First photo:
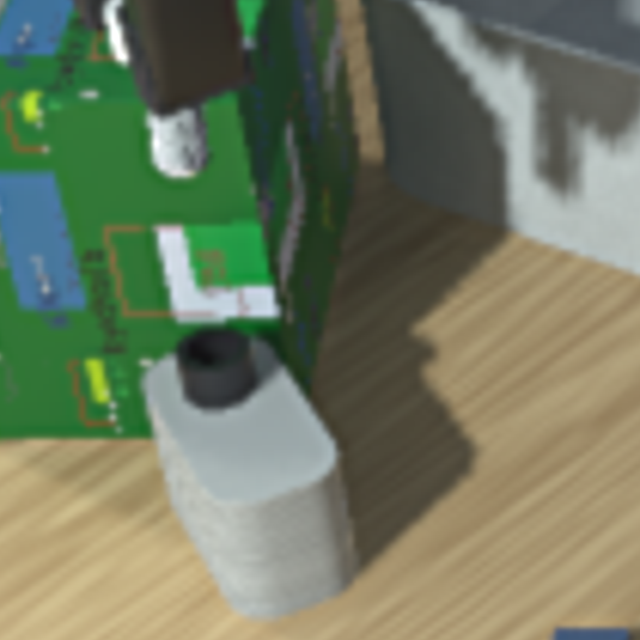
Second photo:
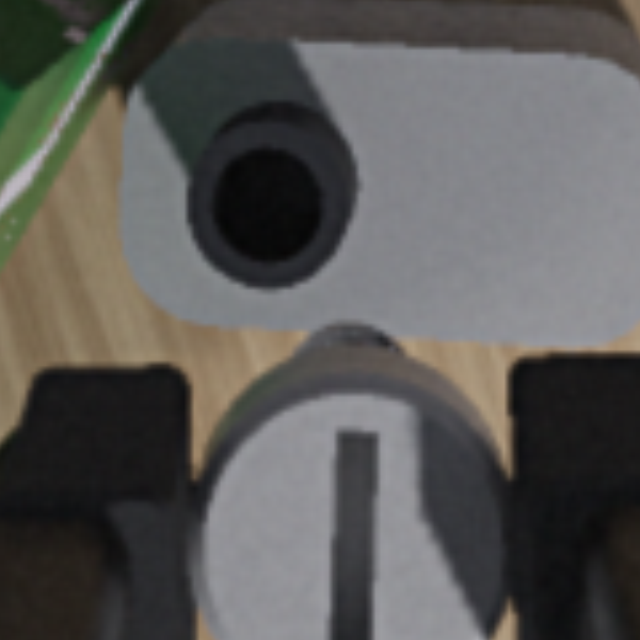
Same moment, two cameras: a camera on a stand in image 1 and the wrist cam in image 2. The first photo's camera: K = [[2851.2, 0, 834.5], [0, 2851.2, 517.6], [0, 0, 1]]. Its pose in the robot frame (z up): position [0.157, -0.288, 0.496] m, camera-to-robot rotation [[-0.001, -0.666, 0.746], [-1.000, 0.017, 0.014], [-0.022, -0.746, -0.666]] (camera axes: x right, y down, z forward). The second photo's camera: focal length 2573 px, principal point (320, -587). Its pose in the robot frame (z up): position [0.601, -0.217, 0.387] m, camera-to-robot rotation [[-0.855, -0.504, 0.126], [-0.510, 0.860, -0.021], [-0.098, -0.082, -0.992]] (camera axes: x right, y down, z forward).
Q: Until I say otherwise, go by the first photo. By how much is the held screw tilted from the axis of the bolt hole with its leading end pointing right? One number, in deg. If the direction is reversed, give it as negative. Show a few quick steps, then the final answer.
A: Leading end at (182, 160)
10 mm back along its center line: (177, 116)
If it were straight, that would be at (173, 114)
The difference has a component of 3.3 px right
At about 5.68 px/mm, that's 3.3 / 5.68 = 0.6 mm
Its rear end leans asin(0.6 / 10) = 3° that way, so its leading end points left
=> -3
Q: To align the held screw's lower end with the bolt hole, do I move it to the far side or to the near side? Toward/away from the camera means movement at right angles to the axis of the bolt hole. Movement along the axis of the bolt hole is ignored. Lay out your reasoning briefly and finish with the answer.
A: The first photo: leading end at (182, 160), bolt hole at (212, 348)
The second photo: leading end at (349, 392), bolt hole at (267, 205)
Let g be the gap along the axis, d the offset away from the first photo's camera, and s the offset to the right in the first photo
s ≈ 1.8 mm
In the first photo it looks 34.3 mm out along the axis: 0.8 g + 0.6 d = 34.3
In the second photo it looks 11.1 mm across the axis (right is positive): -0.97 d - 0.24 s = 11.1
Solving: g = 51.8 mm, d = -11.9 mm
=> far side
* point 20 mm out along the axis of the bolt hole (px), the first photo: (195, 266)
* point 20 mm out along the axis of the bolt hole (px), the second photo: (238, 259)
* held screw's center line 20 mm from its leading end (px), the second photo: (351, 475)
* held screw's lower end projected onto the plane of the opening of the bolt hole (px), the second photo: (399, 221)
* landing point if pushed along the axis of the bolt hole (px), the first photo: (229, 382)
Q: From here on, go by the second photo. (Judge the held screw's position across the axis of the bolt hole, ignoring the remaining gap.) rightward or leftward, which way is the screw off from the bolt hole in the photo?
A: rightward
